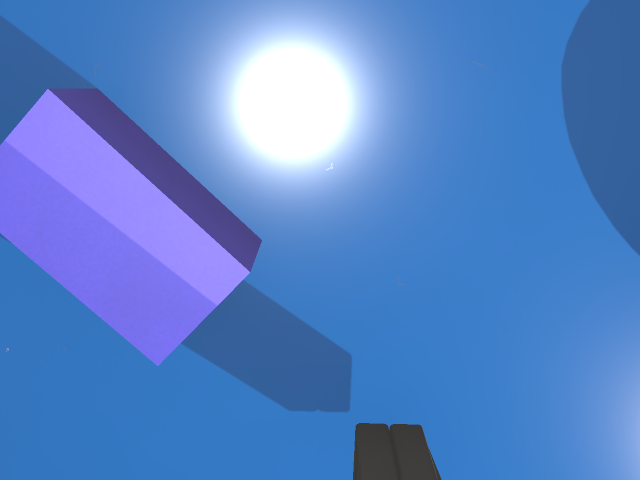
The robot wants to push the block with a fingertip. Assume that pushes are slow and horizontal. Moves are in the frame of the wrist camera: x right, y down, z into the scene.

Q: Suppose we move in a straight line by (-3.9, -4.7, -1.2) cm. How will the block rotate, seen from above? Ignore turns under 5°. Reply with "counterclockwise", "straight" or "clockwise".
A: counterclockwise

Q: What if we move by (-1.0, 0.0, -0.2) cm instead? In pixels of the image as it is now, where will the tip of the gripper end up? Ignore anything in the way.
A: (345, 455)

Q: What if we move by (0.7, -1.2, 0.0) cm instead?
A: (417, 404)
